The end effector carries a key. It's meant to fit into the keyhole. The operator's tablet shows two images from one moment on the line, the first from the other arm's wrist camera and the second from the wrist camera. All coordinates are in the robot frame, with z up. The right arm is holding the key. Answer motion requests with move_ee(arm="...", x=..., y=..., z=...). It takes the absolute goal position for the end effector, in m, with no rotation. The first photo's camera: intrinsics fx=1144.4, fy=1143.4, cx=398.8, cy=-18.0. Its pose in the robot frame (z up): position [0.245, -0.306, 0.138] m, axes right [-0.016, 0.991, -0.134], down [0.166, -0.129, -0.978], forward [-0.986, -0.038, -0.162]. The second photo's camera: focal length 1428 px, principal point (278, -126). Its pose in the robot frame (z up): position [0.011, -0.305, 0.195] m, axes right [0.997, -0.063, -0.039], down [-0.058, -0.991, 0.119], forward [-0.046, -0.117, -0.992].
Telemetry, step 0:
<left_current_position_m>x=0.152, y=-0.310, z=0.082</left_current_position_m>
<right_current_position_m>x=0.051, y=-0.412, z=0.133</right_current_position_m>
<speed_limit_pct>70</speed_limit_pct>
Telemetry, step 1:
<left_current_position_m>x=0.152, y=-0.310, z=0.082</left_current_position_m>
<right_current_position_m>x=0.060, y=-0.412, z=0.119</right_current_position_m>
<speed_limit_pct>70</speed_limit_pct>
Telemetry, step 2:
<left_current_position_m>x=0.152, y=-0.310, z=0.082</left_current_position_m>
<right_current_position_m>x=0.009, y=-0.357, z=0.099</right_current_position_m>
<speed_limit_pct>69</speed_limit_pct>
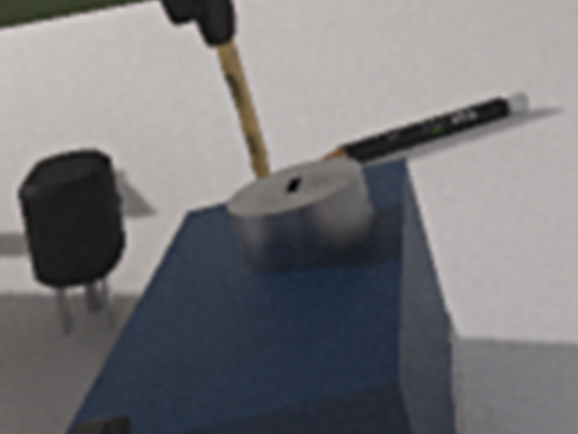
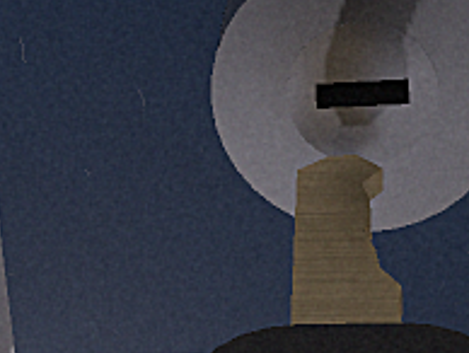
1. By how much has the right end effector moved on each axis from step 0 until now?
x=-0.042, y=0.055, z=-0.034
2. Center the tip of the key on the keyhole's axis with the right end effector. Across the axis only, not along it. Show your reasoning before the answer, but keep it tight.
Now at x=0.009, y=-0.357, z=0.099
Move by x=0.002, y=0.006, z=0.001
x: 0.009 + 0.002 = 0.011
y: -0.357 + 0.006 = -0.351
z: 0.099 + 0.001 = 0.100
Answer: move_ee(arm="right", x=0.011, y=-0.351, z=0.100)
